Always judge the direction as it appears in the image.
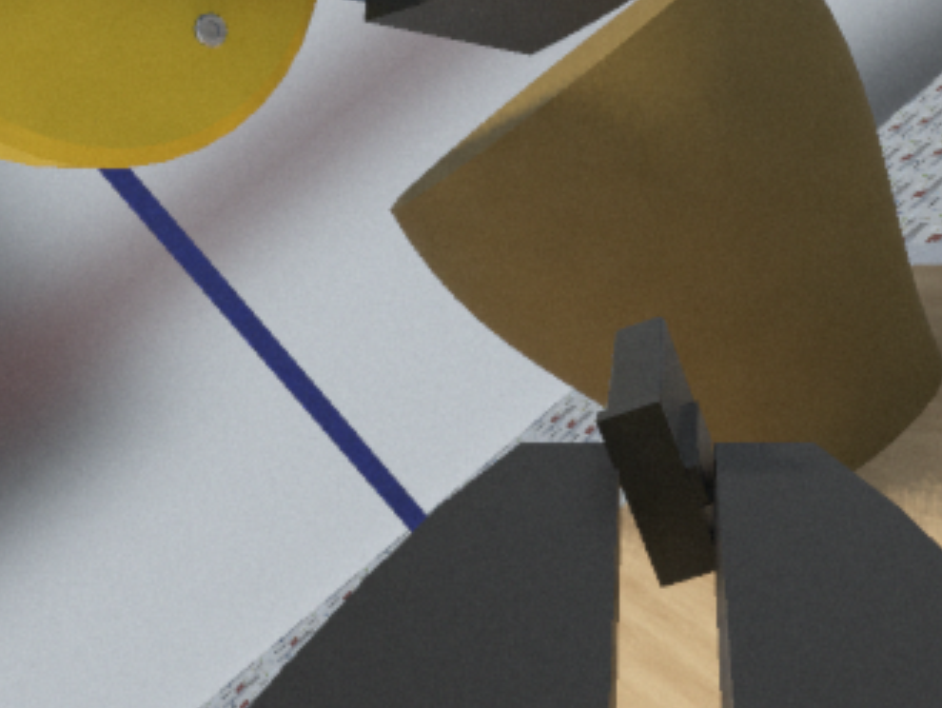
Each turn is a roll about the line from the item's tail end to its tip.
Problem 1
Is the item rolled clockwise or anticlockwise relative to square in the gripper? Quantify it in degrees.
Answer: anticlockwise, 19°

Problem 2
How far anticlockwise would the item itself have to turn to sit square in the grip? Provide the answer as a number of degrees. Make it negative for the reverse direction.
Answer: -19
